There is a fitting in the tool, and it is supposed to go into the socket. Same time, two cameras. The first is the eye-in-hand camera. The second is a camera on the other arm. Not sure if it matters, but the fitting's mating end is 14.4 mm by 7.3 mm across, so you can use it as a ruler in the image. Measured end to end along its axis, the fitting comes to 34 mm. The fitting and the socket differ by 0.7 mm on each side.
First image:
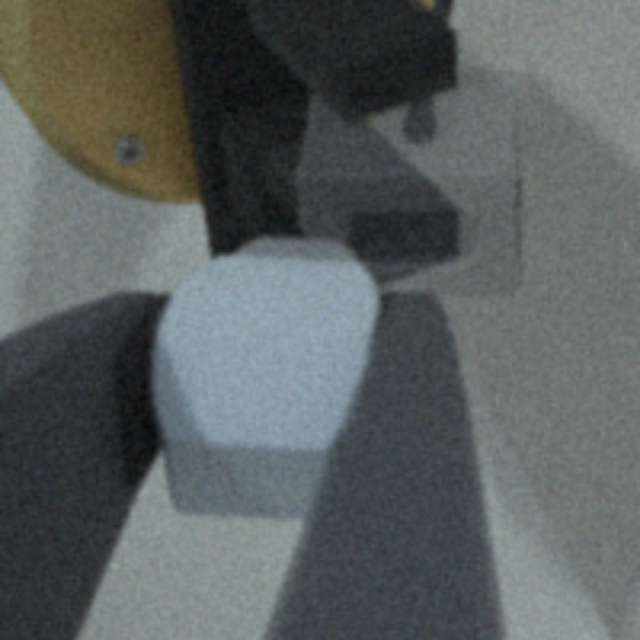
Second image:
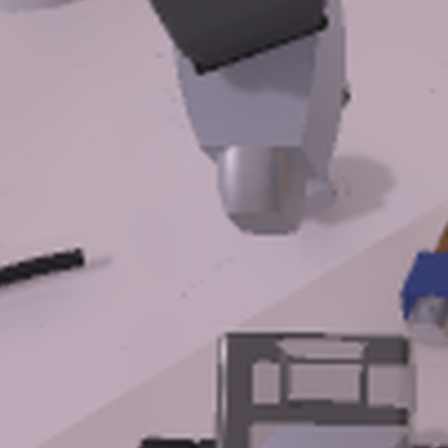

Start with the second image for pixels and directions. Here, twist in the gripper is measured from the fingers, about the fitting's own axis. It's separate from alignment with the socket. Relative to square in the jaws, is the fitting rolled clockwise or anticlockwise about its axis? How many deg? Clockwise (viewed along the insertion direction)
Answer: 2.6° clockwise
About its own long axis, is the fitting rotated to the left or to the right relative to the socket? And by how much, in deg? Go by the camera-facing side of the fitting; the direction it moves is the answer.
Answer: 2.6° left
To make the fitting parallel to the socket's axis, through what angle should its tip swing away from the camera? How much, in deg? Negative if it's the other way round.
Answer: -1.6
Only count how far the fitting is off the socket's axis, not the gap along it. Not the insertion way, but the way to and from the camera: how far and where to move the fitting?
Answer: 10.9 mm farther from the camera
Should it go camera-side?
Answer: No.
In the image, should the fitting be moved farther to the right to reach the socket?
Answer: Yes
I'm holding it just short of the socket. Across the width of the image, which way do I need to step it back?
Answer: To the right.
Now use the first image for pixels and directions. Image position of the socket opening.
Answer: (411,239)
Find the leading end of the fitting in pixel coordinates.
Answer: (300,260)
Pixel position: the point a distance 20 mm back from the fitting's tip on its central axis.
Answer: (273,380)
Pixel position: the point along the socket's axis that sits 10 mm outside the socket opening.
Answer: (408,292)
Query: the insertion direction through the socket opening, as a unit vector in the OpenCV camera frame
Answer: [0.00, -0.66, 0.75]
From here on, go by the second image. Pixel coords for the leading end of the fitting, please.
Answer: (263,223)
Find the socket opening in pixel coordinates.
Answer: (326,350)
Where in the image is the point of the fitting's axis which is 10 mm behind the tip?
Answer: (264,126)
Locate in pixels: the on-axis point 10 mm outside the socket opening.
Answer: (329,259)
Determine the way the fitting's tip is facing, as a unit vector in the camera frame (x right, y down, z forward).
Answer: [0.00, 1.00, -0.09]
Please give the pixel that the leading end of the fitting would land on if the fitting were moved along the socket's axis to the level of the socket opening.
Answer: (258,333)
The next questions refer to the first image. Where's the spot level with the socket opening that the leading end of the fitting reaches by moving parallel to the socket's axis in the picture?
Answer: (310,201)
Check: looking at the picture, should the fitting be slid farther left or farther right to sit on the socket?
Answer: Farther right
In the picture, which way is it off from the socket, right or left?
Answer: left
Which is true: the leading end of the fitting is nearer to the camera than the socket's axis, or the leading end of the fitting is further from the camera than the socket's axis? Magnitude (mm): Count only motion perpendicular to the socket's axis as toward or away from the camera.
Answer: 3.8 mm nearer
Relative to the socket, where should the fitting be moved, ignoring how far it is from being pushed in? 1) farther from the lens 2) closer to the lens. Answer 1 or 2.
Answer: 1
